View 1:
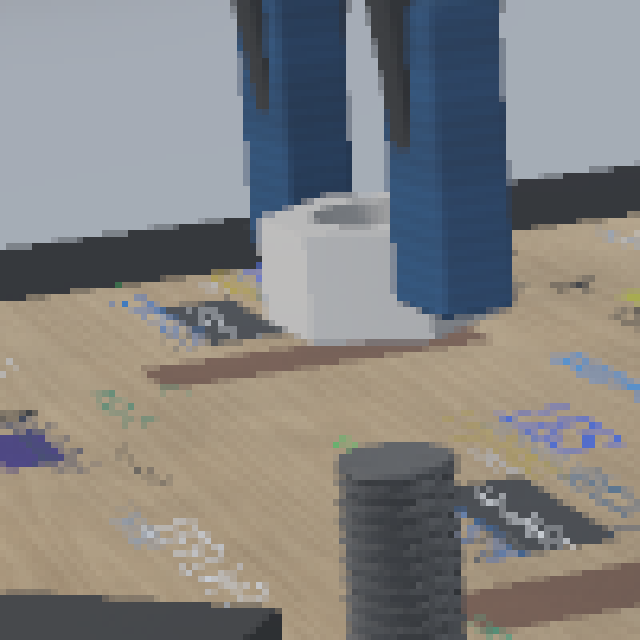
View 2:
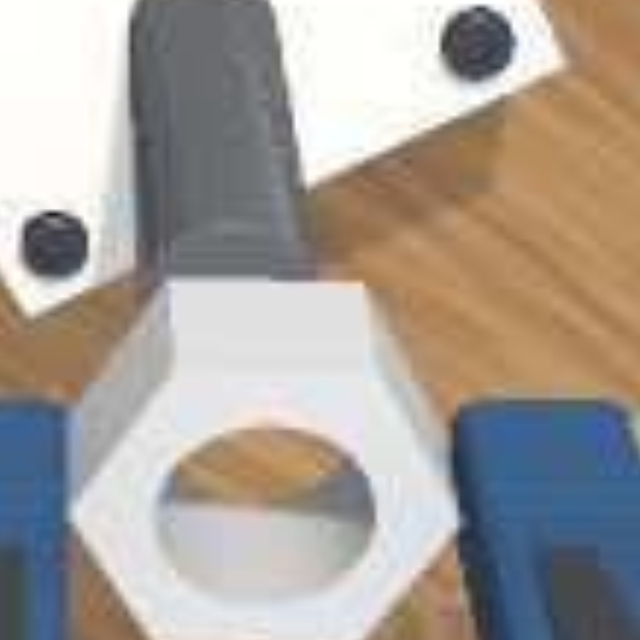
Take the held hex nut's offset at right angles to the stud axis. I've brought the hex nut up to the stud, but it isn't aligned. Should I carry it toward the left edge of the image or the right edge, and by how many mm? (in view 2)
The left edge, 0.7 mm

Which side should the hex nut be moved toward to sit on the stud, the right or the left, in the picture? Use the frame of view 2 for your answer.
left

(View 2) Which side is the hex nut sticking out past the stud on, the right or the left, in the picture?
right
